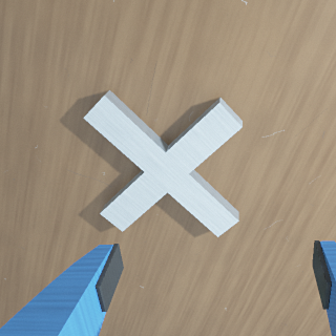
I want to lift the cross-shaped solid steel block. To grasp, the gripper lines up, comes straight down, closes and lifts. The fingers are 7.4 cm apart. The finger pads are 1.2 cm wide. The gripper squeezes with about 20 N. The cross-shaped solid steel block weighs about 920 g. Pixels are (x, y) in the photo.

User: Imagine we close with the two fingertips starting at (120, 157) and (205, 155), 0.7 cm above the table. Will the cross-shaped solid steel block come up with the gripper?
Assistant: No.
